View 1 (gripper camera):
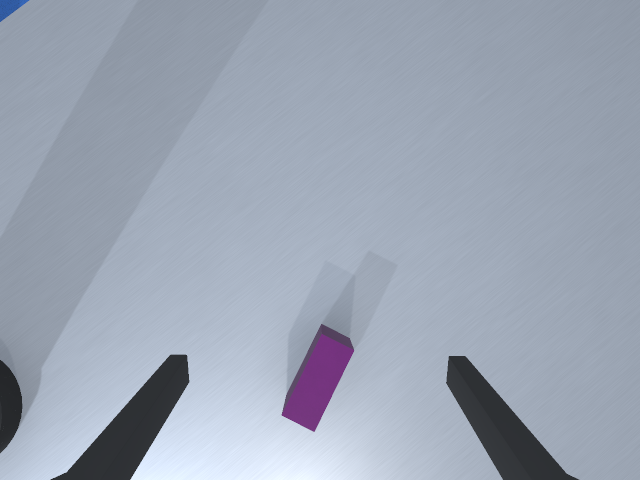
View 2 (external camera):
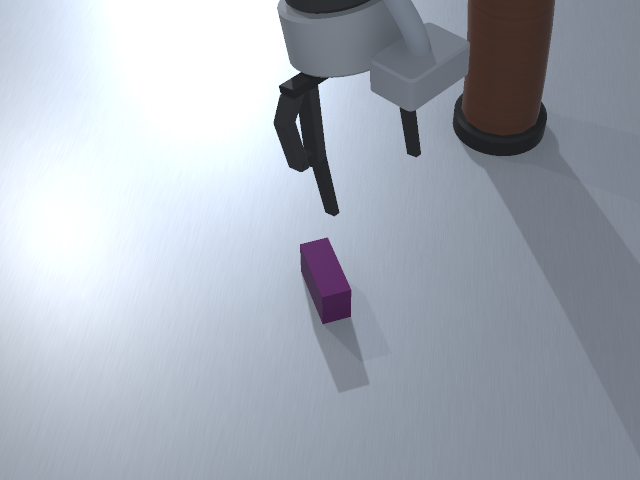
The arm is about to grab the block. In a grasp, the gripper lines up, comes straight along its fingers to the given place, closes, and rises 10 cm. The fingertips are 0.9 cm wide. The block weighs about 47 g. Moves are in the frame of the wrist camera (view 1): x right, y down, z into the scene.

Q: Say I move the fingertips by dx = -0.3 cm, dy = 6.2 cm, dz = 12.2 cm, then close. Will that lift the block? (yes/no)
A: no

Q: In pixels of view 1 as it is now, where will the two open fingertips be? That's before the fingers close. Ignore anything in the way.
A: (255, 392) and (373, 393)

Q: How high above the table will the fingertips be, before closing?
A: 4.1 cm

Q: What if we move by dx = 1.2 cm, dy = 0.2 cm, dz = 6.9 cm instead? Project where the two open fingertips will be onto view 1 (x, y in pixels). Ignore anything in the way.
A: (265, 320) and (420, 320)

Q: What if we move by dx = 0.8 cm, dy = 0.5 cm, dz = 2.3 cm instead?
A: (235, 358) and (446, 359)

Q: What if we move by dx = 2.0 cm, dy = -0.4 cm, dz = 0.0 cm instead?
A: (254, 356) and (513, 357)

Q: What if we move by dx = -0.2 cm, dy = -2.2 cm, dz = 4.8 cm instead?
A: (226, 276) and (402, 277)

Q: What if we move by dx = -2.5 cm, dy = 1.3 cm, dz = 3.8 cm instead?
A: (161, 365) and (350, 366)

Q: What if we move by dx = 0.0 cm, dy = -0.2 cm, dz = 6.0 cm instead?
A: (237, 317) and (399, 318)
